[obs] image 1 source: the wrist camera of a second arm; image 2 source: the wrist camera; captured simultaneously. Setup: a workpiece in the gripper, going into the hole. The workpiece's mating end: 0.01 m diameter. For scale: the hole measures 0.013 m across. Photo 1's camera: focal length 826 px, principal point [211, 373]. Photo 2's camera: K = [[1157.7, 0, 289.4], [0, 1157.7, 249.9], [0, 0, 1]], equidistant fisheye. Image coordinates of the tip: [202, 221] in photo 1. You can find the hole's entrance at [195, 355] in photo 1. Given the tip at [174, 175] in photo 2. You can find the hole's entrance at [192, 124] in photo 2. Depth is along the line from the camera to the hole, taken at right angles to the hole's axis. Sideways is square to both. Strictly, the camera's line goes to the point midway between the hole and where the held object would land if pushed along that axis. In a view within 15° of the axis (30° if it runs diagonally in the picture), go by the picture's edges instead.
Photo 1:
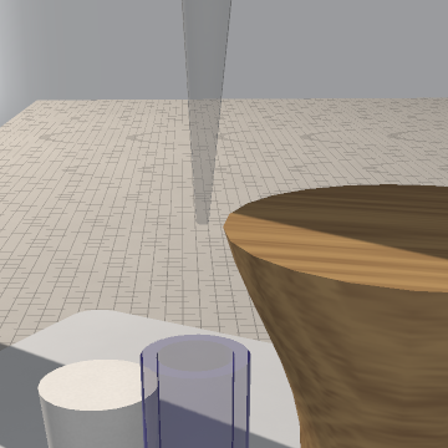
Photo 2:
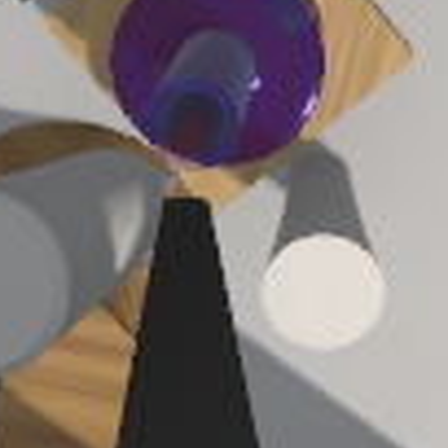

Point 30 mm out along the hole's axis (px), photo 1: [193, 173]
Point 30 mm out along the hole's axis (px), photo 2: [174, 168]
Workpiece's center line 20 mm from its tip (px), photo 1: [204, 96]
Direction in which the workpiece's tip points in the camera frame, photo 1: [-0.02, 0.80, 0.60]
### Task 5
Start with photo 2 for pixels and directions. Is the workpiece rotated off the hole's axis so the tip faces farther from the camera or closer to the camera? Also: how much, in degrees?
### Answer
10° farther
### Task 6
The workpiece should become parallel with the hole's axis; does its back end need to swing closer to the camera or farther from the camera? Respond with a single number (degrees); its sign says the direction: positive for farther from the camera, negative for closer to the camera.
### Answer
10
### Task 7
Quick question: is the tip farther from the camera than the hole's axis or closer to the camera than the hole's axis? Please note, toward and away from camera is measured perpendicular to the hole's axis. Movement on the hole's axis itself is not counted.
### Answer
Farther
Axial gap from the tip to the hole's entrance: 21.6 mm
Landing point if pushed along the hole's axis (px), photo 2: [187, 143]
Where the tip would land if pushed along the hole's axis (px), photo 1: [203, 346]
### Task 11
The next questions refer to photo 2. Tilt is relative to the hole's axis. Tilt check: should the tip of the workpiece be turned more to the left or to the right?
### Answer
left
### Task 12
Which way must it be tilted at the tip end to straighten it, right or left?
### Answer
left
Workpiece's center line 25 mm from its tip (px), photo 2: [150, 188]
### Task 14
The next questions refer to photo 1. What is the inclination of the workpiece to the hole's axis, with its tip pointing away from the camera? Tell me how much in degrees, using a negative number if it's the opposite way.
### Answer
12
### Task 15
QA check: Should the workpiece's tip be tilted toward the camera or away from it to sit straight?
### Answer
The tip should be tilted 12° toward the camera.
